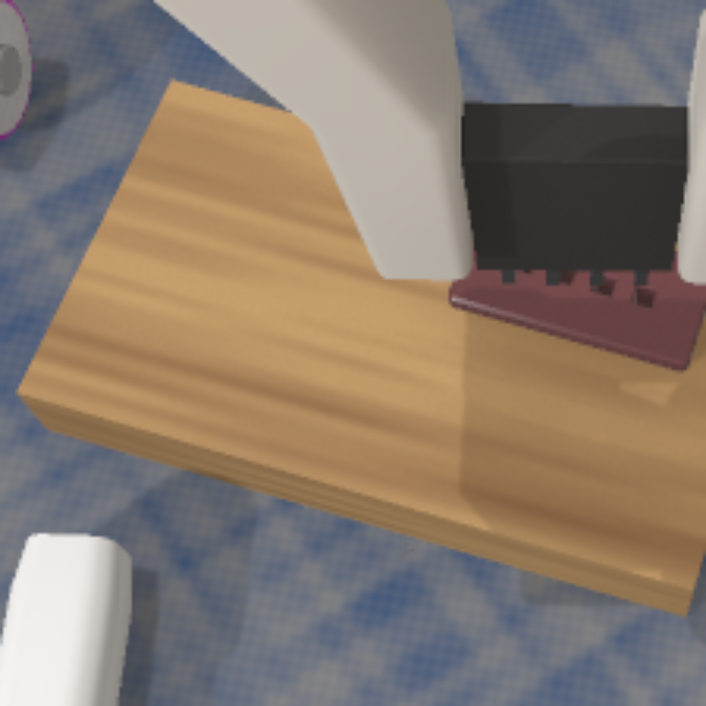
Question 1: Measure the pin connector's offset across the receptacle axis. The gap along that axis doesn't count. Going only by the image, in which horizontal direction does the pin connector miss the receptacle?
Leftward

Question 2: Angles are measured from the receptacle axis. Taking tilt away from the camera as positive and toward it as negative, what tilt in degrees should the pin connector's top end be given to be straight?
+6°

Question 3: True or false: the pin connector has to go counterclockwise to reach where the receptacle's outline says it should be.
False.

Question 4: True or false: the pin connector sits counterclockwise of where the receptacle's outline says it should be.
True.

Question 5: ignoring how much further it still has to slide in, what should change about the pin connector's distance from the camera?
make it farther
